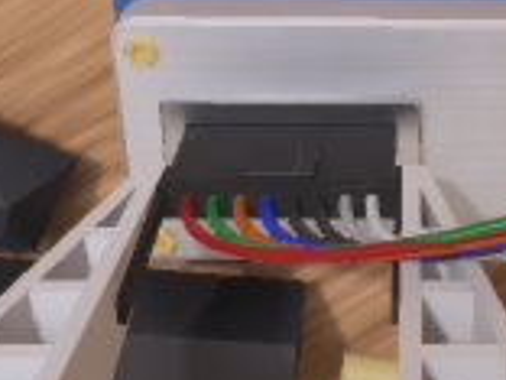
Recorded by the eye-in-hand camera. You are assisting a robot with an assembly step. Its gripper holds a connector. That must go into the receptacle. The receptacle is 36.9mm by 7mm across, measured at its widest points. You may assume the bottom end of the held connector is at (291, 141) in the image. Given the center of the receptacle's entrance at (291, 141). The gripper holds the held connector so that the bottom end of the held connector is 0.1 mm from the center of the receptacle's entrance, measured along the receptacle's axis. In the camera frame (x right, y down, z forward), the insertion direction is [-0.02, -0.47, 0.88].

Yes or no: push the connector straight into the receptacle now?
Yes. It's lined up and straight, so push it straight in.

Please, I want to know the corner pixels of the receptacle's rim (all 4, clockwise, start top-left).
(184, 122), (396, 123), (397, 159), (187, 158)

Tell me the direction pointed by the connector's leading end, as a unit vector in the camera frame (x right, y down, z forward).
[-0.02, -0.47, 0.88]

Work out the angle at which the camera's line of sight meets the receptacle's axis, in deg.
28 degrees

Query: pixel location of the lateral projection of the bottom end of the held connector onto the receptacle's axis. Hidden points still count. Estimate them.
(291, 141)

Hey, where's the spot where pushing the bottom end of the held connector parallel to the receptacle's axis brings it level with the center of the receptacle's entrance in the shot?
(291, 141)

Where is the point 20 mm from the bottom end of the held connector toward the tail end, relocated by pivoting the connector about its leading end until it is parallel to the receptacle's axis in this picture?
(280, 198)
